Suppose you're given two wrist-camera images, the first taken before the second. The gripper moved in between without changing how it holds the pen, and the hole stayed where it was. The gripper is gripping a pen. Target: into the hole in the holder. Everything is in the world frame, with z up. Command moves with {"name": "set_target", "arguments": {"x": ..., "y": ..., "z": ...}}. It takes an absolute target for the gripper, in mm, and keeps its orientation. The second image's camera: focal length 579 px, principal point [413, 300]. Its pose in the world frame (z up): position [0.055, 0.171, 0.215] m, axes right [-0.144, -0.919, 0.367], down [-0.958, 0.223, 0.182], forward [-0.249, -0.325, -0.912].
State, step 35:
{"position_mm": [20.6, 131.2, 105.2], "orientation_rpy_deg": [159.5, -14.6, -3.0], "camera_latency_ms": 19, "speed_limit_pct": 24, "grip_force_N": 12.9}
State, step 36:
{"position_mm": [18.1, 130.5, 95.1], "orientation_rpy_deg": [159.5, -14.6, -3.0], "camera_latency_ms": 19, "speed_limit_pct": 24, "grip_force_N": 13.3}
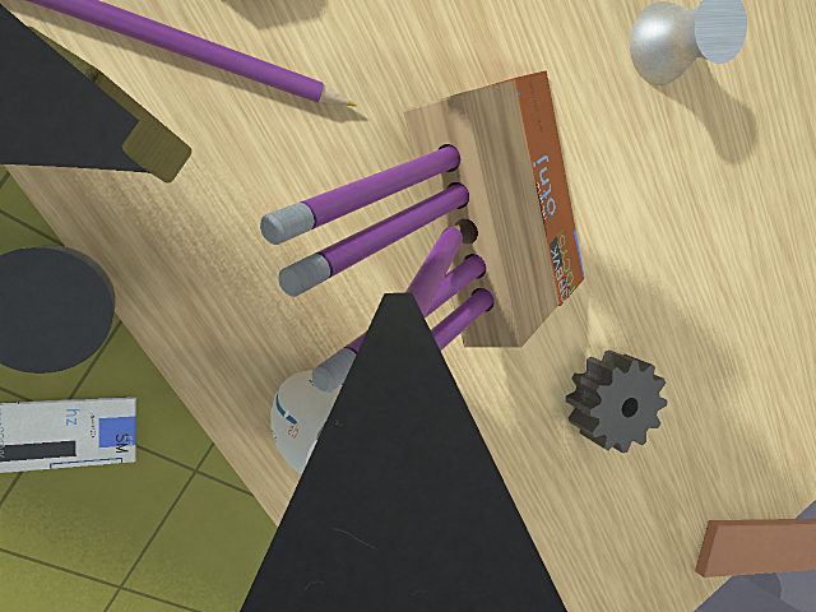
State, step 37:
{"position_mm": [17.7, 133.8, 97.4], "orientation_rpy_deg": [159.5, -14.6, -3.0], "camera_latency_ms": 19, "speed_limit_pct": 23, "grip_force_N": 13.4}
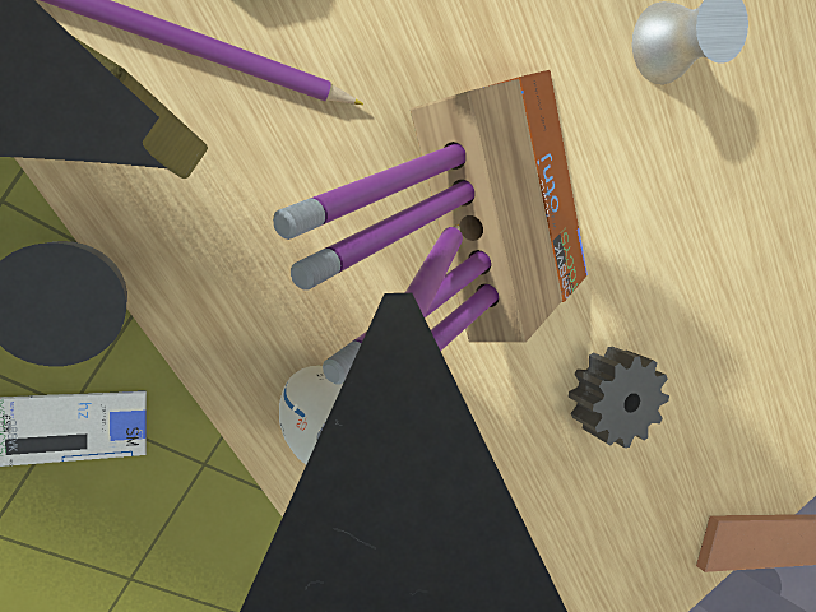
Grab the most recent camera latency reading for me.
19 ms
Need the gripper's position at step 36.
[18.1, 130.5, 95.1]
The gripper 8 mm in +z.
{"name": "set_target", "arguments": {"x": 17.7, "y": 133.8, "z": 105.4}}
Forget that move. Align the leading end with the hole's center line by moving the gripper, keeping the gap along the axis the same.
{"name": "set_target", "arguments": {"x": 15.3, "y": 132.3, "z": 99.2}}
